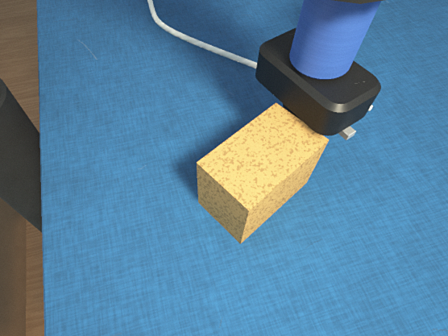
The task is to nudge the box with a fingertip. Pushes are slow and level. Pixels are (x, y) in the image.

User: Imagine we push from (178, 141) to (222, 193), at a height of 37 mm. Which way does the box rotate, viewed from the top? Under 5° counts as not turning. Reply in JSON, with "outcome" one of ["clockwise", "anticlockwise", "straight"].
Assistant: {"outcome": "anticlockwise"}
